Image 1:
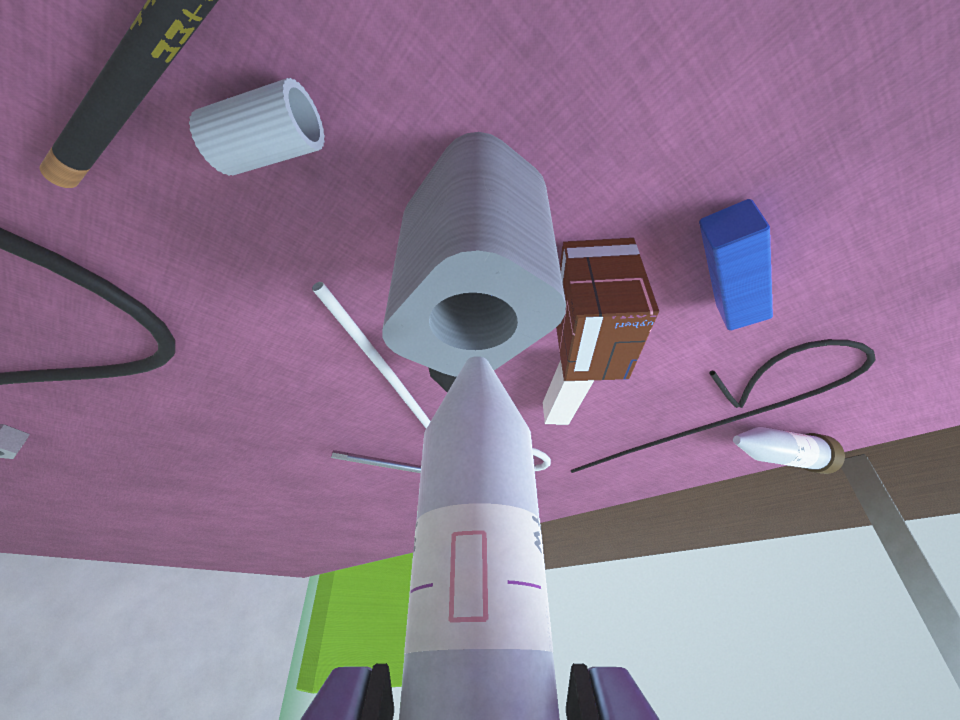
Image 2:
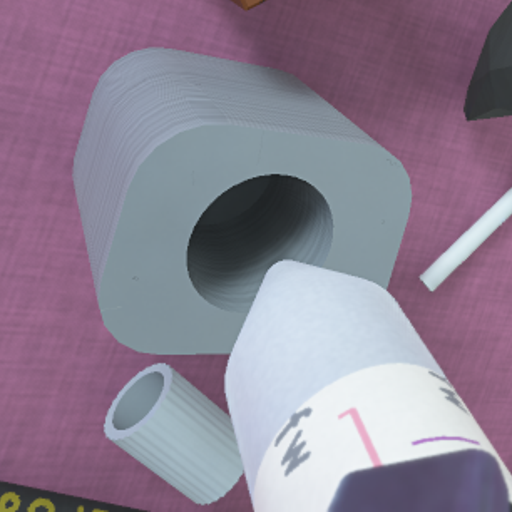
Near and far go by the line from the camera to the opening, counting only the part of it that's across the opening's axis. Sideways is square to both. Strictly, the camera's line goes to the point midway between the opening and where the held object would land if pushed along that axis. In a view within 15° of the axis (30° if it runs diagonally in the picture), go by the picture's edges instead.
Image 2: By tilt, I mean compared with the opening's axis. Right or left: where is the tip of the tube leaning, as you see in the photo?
right
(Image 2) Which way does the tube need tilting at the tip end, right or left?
Left
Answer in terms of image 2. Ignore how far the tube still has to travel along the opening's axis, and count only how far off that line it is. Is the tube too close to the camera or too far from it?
Too close
